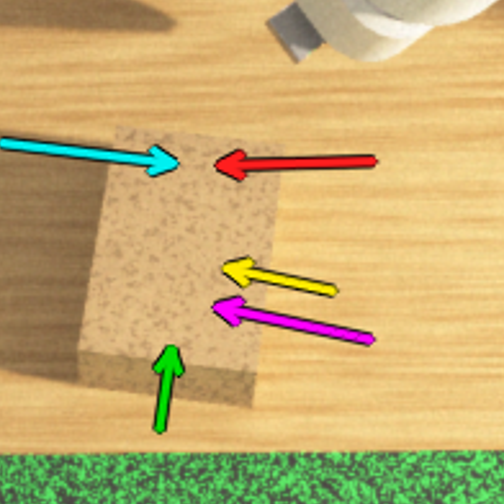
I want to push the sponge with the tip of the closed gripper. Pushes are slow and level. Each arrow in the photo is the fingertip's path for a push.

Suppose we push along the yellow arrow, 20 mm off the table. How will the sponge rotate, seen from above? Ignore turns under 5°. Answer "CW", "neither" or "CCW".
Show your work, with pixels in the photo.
The push goes from [332, 290] to [227, 268].
In the photo, it goes mostly left.
The center of mass is at [183, 263]. Projected to the push's height, it's at [183, 256].
The push's line passes through the center of mass.
Pushing left, through the center of mass, slides it with almost no turn.
Answer: neither
